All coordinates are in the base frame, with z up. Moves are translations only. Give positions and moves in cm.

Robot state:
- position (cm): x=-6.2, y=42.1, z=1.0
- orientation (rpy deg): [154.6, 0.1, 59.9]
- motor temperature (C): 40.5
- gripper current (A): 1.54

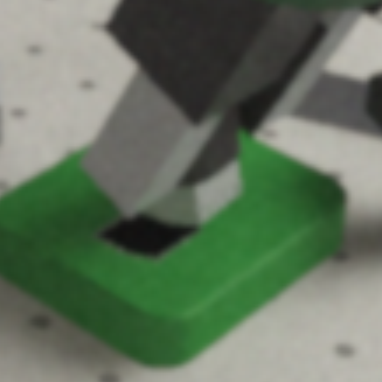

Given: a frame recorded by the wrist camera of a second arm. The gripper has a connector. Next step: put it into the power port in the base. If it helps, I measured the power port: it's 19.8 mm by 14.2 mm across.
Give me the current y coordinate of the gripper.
42.1 cm

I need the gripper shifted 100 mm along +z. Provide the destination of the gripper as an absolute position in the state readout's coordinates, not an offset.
x=-6.2, y=42.1, z=11.0
